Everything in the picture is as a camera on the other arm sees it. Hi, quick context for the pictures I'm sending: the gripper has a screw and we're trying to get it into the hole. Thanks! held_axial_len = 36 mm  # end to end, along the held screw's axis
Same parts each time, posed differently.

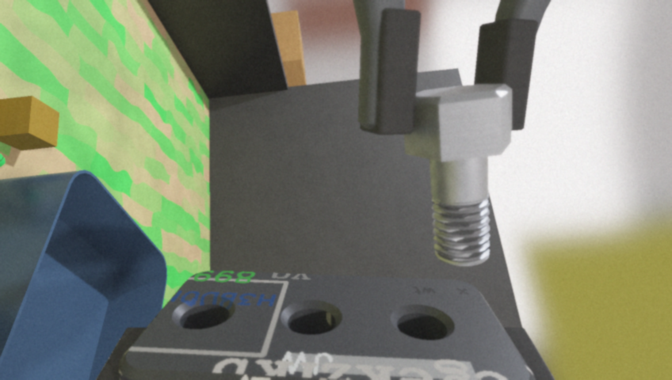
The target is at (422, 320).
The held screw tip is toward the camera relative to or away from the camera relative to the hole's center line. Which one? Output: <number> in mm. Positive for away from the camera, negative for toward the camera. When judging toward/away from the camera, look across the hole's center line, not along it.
-3.0

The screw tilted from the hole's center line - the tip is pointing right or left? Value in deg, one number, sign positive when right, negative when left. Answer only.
7
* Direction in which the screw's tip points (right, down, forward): [0.13, 0.95, 0.29]

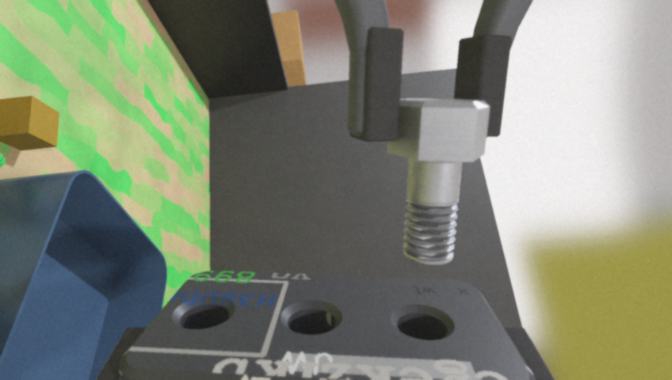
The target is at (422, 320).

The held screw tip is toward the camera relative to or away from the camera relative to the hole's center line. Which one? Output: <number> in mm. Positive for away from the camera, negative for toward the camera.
0.0

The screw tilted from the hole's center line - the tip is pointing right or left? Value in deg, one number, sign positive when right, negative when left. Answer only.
0
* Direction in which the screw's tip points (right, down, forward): [-0.01, 0.97, 0.24]

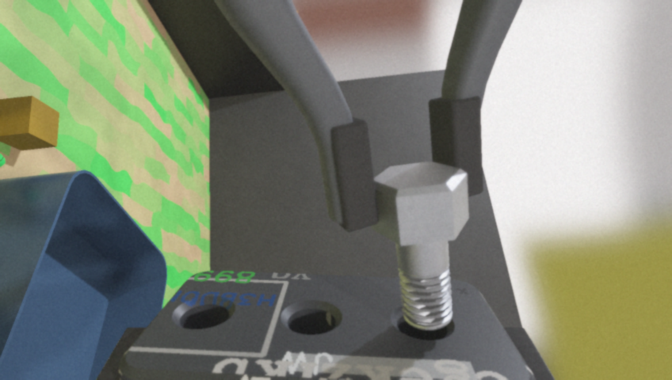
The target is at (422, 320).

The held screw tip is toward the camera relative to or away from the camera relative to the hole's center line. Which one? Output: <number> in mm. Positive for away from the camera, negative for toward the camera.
-1.4

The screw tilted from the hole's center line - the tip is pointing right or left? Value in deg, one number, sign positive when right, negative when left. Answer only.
8
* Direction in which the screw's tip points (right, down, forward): [0.15, 0.94, 0.31]

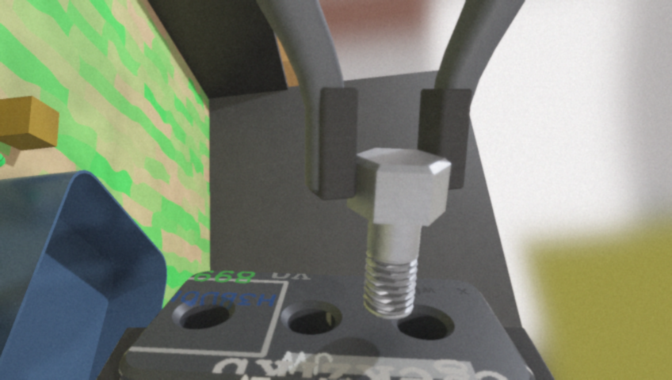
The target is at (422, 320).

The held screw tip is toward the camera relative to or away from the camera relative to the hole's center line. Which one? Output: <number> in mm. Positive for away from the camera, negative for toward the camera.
-5.3

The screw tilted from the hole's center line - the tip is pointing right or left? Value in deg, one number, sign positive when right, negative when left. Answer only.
-1
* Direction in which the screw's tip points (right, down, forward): [-0.03, 0.96, 0.28]

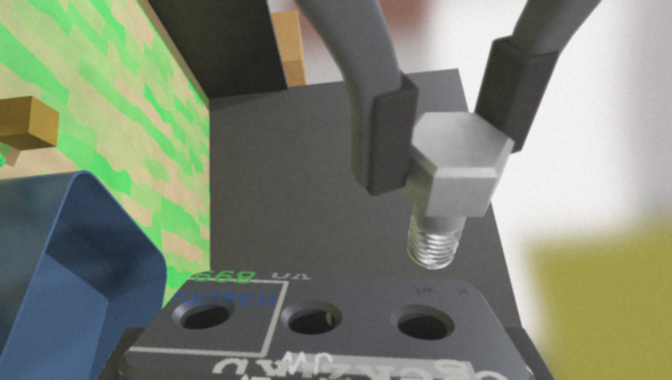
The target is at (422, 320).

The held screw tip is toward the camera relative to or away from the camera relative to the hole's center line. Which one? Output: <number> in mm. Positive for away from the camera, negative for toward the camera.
5.6

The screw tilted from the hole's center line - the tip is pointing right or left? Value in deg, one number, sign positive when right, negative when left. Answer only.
-5
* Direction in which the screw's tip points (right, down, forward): [0.05, 0.70, 0.71]
